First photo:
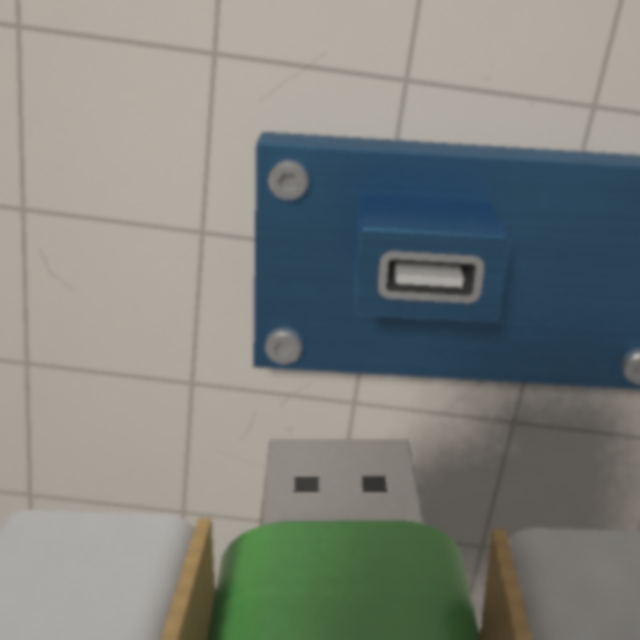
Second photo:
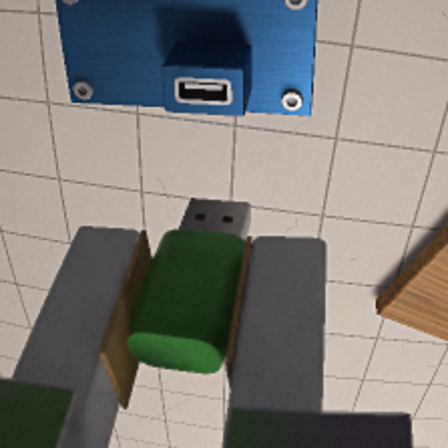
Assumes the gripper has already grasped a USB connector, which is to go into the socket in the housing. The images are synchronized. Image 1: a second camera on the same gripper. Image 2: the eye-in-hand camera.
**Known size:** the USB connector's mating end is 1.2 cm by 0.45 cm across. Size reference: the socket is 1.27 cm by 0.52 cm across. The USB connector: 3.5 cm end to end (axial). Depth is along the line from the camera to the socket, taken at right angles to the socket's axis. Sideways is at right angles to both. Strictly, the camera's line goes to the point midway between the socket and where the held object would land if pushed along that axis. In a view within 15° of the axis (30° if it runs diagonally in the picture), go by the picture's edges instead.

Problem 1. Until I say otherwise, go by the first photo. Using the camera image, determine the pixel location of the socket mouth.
[430, 277]
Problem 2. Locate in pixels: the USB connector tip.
[338, 458]
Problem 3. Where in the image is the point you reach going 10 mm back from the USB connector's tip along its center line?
[340, 550]
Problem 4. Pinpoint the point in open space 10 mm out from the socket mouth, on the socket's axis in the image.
[437, 309]
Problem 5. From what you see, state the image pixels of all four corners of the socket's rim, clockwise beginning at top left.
[388, 258], [476, 263], [472, 296], [385, 291]
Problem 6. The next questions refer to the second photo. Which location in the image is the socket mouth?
[202, 91]
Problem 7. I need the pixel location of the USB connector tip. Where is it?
[221, 208]
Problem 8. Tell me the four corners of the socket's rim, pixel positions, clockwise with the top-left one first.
[178, 81], [227, 83], [227, 101], [179, 99]
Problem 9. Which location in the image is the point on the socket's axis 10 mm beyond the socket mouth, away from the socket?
[194, 111]
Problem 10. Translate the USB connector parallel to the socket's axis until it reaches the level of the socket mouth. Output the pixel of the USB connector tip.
[250, 100]
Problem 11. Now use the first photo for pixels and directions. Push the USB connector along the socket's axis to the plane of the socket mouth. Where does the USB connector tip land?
[347, 260]
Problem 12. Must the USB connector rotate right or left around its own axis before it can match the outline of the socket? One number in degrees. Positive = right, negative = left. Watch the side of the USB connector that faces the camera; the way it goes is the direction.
2
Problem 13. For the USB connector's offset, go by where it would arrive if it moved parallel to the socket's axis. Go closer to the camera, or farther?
Farther.
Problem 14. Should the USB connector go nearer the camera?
No
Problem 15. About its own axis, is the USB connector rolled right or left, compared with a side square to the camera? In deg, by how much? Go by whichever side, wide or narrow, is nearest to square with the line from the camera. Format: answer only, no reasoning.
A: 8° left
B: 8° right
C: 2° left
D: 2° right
D
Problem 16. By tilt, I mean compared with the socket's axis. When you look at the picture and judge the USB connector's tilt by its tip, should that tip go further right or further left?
The tip should go further right.
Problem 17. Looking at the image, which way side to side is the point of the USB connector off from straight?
Left
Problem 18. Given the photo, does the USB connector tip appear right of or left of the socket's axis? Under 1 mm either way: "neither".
Left
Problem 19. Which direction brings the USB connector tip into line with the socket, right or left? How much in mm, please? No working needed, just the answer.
12 mm right
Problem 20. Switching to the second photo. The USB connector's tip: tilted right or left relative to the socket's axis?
Right
